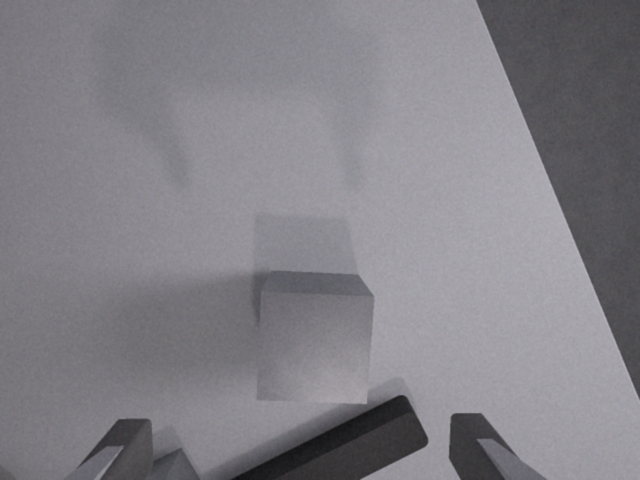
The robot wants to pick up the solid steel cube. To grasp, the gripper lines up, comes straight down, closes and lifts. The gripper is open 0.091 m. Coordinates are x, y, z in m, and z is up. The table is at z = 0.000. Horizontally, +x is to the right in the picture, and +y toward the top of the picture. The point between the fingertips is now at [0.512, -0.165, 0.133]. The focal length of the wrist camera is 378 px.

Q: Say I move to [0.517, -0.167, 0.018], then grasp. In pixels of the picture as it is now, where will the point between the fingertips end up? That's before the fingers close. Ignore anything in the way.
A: [313, 324]

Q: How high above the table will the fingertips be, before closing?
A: 0.018 m

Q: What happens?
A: It's held firmly, and lifts cleanly.

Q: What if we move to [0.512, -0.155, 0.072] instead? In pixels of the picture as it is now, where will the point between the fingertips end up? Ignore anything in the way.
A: [303, 336]

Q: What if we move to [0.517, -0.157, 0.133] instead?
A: [322, 415]

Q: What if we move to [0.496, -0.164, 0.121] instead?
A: [258, 414]

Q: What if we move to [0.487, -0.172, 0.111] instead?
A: [237, 421]
